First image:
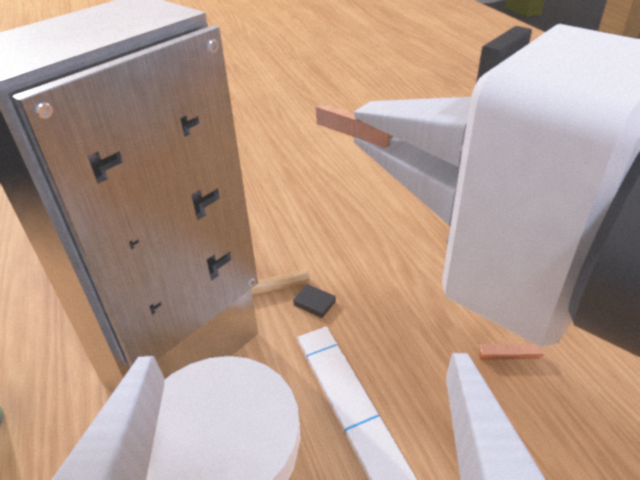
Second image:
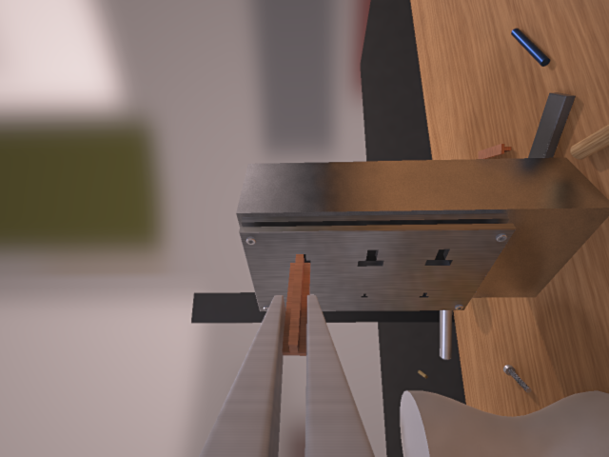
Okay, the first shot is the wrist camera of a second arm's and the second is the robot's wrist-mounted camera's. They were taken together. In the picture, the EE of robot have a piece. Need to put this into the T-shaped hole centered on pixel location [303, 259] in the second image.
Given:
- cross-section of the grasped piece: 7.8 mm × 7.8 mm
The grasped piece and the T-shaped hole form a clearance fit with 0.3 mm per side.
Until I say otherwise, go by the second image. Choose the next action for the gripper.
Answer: Move the piece 1.2 mm right and 41.4 mm away from the camera. Then push it straight in.
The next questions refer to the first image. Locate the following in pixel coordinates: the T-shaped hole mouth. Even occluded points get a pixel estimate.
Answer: (190, 123)
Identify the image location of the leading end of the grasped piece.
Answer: (322, 111)
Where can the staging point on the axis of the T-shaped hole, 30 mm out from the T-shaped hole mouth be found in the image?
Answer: (241, 147)
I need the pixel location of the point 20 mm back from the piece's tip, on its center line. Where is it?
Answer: (360, 124)
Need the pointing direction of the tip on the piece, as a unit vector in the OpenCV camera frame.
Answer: [-0.75, -0.38, 0.54]
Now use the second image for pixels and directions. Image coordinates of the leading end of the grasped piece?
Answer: (300, 260)
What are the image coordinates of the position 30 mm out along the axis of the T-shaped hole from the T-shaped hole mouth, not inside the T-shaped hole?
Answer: (301, 307)
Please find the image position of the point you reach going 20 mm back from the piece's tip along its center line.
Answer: (297, 306)
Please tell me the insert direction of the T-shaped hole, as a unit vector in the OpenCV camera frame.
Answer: [0.01, -0.71, 0.70]
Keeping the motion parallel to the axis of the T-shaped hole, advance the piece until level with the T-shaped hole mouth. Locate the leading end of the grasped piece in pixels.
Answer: (302, 202)
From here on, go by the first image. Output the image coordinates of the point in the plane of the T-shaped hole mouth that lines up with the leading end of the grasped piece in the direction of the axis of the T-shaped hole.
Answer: (265, 90)
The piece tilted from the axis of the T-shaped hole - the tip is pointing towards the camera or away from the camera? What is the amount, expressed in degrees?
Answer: 1° away
